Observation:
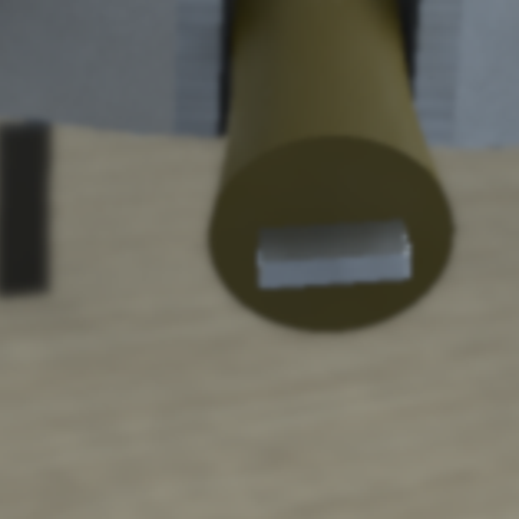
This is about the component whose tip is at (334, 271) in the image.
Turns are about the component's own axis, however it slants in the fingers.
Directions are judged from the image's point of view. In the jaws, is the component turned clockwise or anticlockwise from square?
Anticlockwise

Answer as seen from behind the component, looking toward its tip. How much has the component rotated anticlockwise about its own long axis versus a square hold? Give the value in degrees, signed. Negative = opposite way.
-6.0
